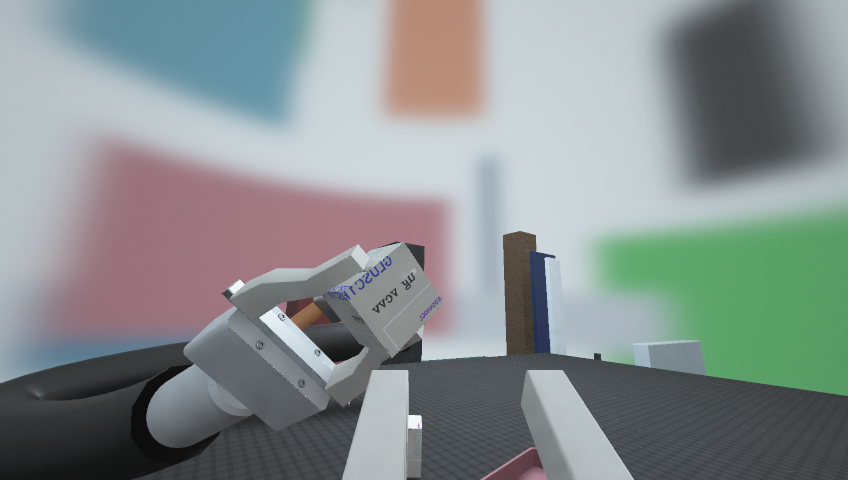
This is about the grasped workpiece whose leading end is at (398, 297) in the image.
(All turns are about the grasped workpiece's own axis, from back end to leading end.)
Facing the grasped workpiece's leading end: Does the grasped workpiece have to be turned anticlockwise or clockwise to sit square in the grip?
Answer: anticlockwise

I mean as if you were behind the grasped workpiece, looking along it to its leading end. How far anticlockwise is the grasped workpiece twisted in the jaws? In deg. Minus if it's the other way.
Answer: +5.2

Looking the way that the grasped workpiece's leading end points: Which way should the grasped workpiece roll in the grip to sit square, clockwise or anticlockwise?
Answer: clockwise
